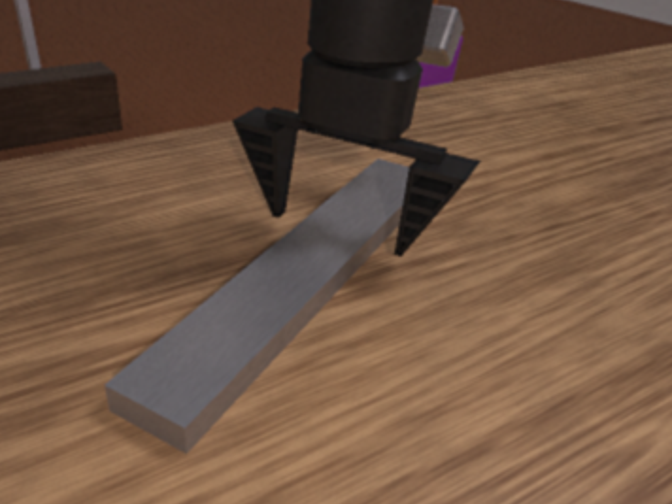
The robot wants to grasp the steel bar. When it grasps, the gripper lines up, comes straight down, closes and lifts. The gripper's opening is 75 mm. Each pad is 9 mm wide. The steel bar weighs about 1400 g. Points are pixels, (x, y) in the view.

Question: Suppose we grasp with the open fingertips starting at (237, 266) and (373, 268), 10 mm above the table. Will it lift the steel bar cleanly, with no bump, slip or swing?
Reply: No.
